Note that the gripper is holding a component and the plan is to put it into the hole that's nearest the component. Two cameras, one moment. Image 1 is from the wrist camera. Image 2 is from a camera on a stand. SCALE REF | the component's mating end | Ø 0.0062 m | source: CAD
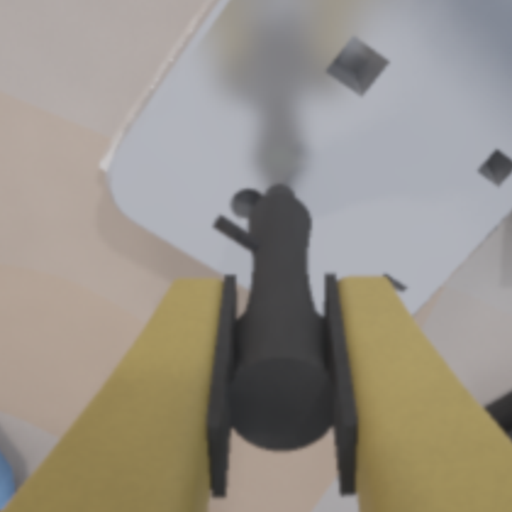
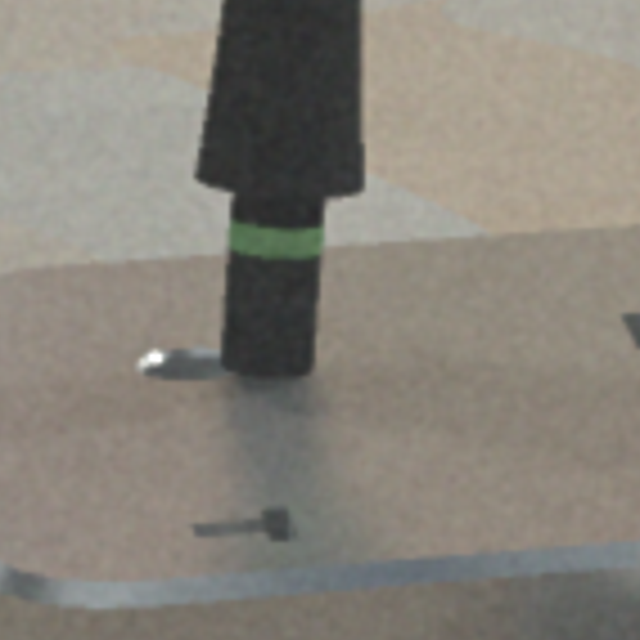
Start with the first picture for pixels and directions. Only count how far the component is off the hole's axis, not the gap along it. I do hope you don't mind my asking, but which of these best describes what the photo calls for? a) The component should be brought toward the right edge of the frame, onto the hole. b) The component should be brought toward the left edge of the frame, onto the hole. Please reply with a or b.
b
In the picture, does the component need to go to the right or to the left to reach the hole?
It needs to go to the left.
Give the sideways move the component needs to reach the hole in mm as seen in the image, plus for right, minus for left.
-5.7 mm
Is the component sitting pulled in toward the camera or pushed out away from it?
Pulled in toward the camera, 1.7 mm.
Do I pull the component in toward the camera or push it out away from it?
Push it out away from the camera, 1.7 mm.
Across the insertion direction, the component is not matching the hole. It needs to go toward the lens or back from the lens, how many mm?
Back from the lens, 1.7 mm.
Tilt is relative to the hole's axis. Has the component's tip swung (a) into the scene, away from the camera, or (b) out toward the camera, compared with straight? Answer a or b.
a
